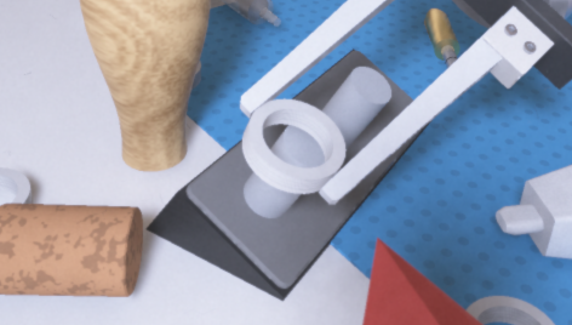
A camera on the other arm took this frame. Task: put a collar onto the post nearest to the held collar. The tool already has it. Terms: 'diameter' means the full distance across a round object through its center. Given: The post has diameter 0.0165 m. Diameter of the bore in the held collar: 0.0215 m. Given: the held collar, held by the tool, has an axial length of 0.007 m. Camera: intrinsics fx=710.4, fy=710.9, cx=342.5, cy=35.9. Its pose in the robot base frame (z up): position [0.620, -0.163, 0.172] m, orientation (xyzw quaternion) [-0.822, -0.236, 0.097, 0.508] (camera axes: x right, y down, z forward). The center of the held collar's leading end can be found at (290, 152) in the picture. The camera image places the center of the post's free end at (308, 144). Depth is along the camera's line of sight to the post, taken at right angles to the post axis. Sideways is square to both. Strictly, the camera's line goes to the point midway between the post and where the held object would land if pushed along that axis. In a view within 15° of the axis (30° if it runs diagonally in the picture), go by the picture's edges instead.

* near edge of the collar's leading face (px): (265, 182)
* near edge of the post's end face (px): (295, 159)
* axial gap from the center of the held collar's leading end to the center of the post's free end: 3.7 mm
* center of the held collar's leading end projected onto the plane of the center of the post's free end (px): (284, 159)

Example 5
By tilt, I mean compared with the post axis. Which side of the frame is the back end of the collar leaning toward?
Left

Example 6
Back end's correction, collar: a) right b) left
a

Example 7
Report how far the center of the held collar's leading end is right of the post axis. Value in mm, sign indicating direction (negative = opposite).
-2.6

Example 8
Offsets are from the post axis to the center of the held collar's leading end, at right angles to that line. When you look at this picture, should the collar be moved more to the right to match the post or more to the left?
right

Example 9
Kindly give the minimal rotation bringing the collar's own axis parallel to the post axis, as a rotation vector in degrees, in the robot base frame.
[-1, 7, 0]

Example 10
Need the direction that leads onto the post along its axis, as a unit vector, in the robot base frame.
[-0.46, 0.00, -0.89]

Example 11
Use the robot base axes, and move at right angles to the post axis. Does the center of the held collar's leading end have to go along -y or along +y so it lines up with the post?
+y

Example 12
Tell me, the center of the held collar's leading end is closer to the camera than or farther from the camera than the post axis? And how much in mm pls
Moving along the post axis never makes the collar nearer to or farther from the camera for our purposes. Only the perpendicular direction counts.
10.8 mm closer

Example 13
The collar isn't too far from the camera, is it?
No, it isn't.

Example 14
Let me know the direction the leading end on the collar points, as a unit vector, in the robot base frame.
[-0.35, 0.02, -0.94]
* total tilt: 7 degrees
